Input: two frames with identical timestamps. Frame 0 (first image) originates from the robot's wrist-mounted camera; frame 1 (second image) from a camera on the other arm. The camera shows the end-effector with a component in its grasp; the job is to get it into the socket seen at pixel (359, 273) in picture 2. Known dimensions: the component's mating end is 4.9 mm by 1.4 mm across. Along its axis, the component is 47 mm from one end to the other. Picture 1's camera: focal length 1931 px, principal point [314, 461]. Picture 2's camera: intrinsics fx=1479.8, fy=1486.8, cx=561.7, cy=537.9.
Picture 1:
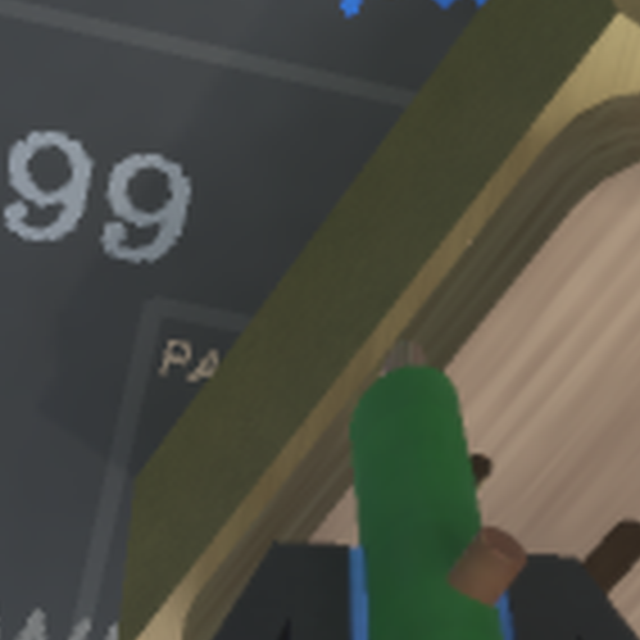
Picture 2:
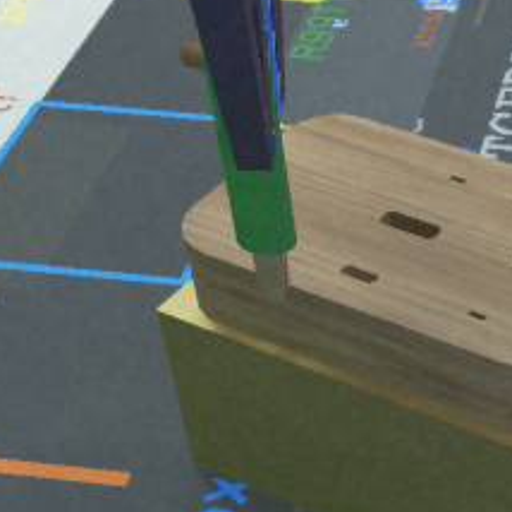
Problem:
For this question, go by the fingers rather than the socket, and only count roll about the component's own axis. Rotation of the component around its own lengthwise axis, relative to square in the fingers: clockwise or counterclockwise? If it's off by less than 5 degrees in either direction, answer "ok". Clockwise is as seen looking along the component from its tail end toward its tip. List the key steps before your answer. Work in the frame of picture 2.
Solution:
Across its tip, its midline runs from [269, 296] to [283, 300]
Square in the fingers, that would run from [268, 298] to [284, 297]
So it's rolled about 26° clockwise
So: Clockwise
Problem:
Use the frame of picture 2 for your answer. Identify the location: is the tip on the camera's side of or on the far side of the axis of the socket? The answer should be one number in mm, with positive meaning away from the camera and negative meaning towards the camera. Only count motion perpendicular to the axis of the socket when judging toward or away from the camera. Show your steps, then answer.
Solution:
Picture 2: tip at [276, 298], socket at [359, 273]
Picture 1: tip at [395, 353], socket at [463, 485]
Let g be the gap along the axis, d the offset away from picture 2's camera, and s the offset to the right in picture 2
s ≈ -11.8 mm
In picture 2 it looks -2.3 mm out along the axis: 0.8 g + 0.6 d + 0.02 s = -2.3
In picture 1 it looks -3.1 mm across the axis (right is positive): 1.0 d - 0.09 s = -3.1
Solving: g = 0.5 mm, d = -4.2 mm
So: -4.2
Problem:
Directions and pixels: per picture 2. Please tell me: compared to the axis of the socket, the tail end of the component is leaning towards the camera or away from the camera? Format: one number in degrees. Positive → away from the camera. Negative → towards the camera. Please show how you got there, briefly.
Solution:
Tip at [276, 298]
10 mm back along its center line: [266, 237]
If it were straight, that would be at [266, 237]
The difference has a component of 0.0 px away from the camera
At about 4.43 px/mm, that's 0.0 / 4.43 = 0.0 mm
Its tail end leans asin(0.0 / 10) = 0° that way
So: 0
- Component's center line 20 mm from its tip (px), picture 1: [415, 499]
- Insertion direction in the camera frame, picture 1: [-0.02, -0.50, 0.86]
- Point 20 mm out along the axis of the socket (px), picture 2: [345, 149]
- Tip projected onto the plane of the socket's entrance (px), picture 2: [277, 301]
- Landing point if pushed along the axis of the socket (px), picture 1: [395, 349]
